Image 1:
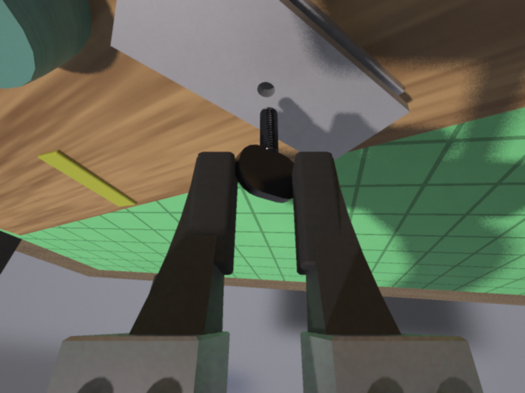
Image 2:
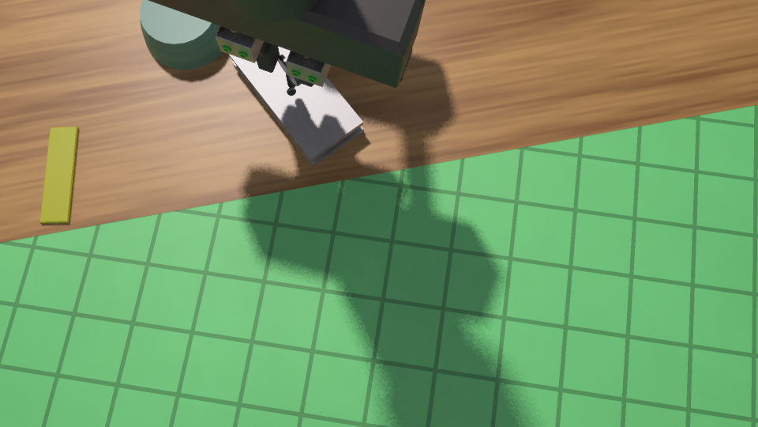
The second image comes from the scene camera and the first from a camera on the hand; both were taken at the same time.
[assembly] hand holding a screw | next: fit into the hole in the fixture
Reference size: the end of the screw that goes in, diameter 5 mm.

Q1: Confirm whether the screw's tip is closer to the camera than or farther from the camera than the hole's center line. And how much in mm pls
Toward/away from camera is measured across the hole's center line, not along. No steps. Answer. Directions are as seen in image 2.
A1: 1.0 mm closer
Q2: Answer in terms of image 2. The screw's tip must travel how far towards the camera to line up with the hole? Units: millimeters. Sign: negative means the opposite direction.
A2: -1.0
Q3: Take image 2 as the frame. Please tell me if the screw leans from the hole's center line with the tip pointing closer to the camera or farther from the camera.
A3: Farther
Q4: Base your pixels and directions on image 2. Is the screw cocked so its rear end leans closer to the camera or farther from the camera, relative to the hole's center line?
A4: Closer
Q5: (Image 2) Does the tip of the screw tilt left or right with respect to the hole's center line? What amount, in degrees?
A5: 2.1° left
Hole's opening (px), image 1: (266, 89)
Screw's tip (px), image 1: (268, 113)
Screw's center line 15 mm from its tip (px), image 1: (269, 157)
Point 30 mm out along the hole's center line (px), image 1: (253, 170)
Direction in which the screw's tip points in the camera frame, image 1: [0.00, -0.90, 0.44]
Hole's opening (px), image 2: (291, 91)
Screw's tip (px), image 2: (292, 84)
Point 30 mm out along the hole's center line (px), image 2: (283, 65)
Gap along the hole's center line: 10.0 mm
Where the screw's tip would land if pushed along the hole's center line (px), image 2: (294, 92)
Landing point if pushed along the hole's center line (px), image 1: (271, 90)
